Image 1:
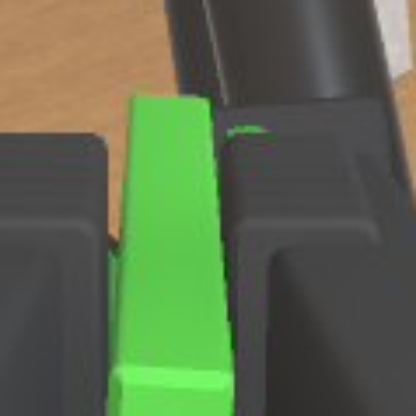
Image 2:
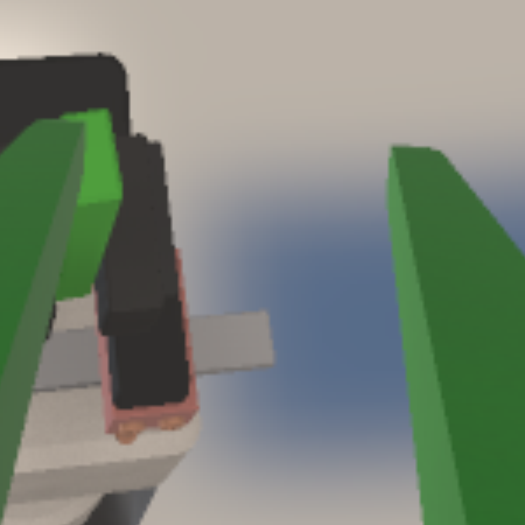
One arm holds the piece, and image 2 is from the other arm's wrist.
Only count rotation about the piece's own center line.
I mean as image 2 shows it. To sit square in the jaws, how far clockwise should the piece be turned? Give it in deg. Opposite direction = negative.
+4.4
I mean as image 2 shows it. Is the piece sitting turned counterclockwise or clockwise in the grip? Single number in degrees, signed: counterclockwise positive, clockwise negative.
+4.4
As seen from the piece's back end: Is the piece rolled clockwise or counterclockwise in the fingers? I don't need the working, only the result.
clockwise
